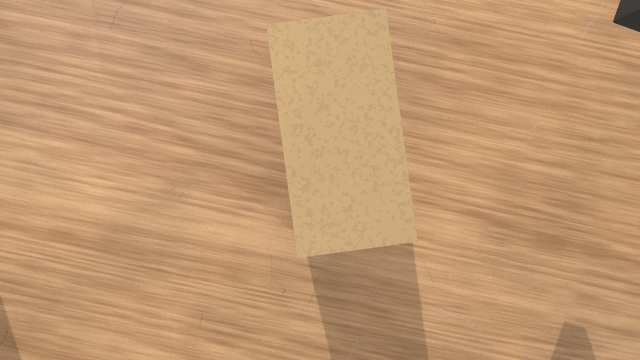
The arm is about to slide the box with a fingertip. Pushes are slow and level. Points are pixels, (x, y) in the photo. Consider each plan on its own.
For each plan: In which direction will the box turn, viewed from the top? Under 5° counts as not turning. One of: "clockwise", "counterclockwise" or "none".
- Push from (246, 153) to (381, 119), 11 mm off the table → clockwise
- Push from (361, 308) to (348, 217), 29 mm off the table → none
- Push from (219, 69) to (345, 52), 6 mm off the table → clockwise
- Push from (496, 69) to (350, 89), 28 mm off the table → counterclockwise
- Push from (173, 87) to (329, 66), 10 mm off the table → clockwise
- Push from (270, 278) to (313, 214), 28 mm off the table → counterclockwise
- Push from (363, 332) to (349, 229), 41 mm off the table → none
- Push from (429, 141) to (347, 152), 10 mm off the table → clockwise
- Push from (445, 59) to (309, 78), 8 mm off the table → counterclockwise
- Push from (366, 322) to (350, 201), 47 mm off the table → none
